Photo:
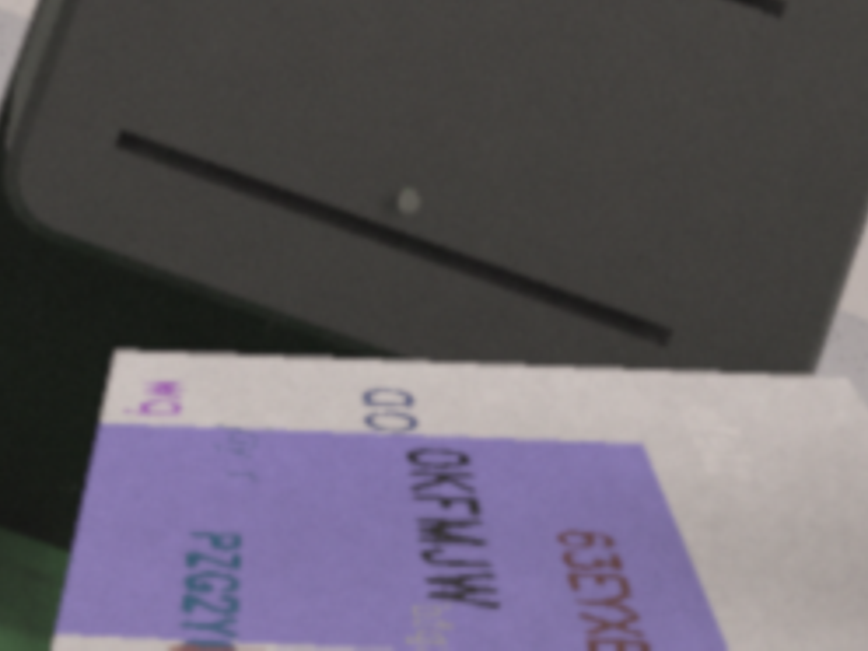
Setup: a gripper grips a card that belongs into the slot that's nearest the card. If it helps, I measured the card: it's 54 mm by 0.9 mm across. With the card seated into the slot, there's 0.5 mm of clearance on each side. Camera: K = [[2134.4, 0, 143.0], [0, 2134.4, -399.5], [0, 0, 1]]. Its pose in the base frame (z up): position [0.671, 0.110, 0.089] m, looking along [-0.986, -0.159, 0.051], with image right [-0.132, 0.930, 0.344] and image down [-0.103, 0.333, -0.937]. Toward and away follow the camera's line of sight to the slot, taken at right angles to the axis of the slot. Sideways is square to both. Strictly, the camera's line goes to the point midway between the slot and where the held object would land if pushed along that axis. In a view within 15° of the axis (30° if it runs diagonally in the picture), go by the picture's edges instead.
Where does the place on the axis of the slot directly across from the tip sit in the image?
[475, 374]
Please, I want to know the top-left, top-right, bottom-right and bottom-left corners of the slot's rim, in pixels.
[125, 130], [668, 327], [661, 346], [118, 149]
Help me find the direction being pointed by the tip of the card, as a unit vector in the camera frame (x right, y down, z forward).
[0.07, -0.01, 1.00]
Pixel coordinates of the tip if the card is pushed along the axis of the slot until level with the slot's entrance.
[395, 234]
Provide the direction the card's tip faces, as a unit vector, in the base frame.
[-0.99, -0.10, 0.08]
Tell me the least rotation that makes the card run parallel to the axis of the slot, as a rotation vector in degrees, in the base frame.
[1, -5, 4]
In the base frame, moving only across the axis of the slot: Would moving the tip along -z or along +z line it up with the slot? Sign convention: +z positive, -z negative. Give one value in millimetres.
-0.4
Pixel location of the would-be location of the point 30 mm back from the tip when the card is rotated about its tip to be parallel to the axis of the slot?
[572, 527]
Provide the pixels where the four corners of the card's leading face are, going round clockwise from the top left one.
[134, 351], [827, 376], [826, 388], [134, 363]
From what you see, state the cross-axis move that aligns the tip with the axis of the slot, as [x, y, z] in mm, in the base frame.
[0.0, 0.0, -0.4]
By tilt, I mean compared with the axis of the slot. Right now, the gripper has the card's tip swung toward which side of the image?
Right
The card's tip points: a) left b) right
b
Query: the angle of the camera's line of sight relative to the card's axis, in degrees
21°
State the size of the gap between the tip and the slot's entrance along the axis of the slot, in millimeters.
39.6 mm
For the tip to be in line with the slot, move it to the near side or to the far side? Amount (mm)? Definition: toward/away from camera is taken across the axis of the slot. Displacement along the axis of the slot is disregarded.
Far side, 0.3 mm
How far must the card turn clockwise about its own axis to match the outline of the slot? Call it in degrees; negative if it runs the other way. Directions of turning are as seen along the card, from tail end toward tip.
19
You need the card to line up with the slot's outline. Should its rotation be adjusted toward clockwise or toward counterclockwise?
It should be adjusted toward clockwise.
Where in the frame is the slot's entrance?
[394, 238]
